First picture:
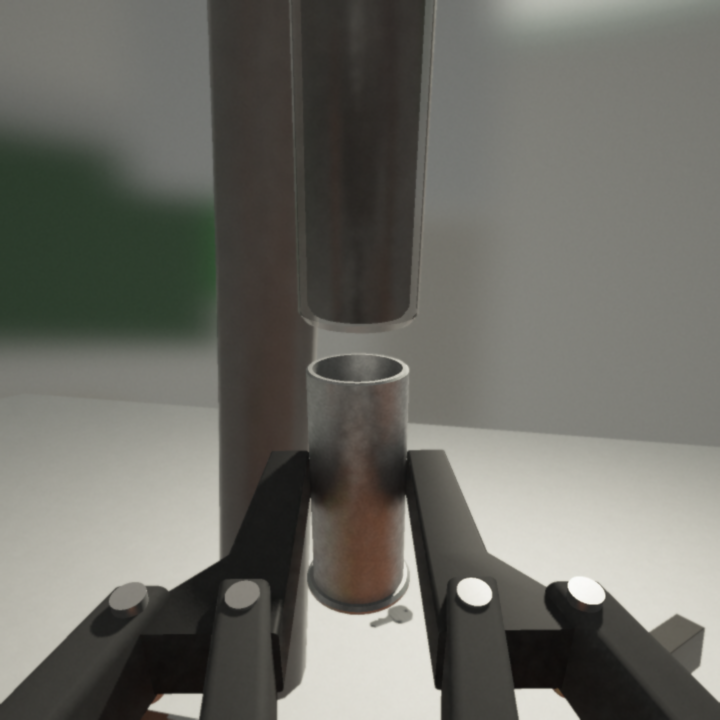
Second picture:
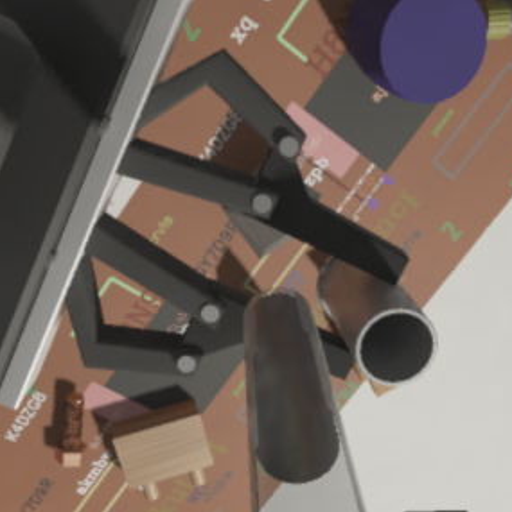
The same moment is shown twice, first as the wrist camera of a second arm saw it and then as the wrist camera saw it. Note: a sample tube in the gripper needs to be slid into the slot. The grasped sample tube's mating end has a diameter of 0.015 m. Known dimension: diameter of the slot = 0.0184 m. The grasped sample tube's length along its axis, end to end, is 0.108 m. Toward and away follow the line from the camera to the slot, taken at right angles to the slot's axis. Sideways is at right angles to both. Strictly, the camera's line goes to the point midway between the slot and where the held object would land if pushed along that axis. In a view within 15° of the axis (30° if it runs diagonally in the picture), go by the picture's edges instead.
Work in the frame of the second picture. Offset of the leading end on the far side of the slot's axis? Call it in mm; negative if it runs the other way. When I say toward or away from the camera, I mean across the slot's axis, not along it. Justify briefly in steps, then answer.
The second picture: leading end at (278, 319), slot at (396, 348)
The first picture: leading end at (358, 317), slot at (357, 366)
Let g be the gap along the axis, d the offset away from the second picture's camera, and s the offset to the right in the second picture
s ≈ -20.9 mm
In the second picture it looks -19.0 mm out along the axis: 0.43 g + 0.9 d + 0.1 s = -19.0
In the first picture it looks 6.2 mm out along the axis: 0.95 g + 0.24 d + 0.18 s = 6.2
Solving: g = 17.3 mm, d = -27.1 mm
Final answer: -27.1
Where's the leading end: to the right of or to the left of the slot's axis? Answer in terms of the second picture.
left
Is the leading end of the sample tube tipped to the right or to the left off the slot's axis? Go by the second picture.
right
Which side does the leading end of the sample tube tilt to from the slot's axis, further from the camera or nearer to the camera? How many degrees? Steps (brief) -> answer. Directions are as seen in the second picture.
Leading end at (278, 319)
50 mm back along its center line: (293, 419)
If it were straight, that would be at (313, 421)
The difference has a component of 10.5 px nearer to the camera
At about 5.53 px/mm, that's 10.5 / 5.53 = 1.9 mm
Its rear end leans asin(1.9 / 50) = 2° that way, so its leading end points further from the camera
Final answer: 2° further
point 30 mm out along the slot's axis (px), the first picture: (356, 212)
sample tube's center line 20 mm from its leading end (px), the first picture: (360, 143)
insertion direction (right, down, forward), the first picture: [0.00, 0.96, 0.29]
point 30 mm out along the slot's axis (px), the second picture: (430, 399)
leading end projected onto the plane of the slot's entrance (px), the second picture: (269, 294)
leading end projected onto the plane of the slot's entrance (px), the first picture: (358, 441)
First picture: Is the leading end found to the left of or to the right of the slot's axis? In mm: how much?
0.1 mm right
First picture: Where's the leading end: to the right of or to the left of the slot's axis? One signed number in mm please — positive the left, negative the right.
-0.1
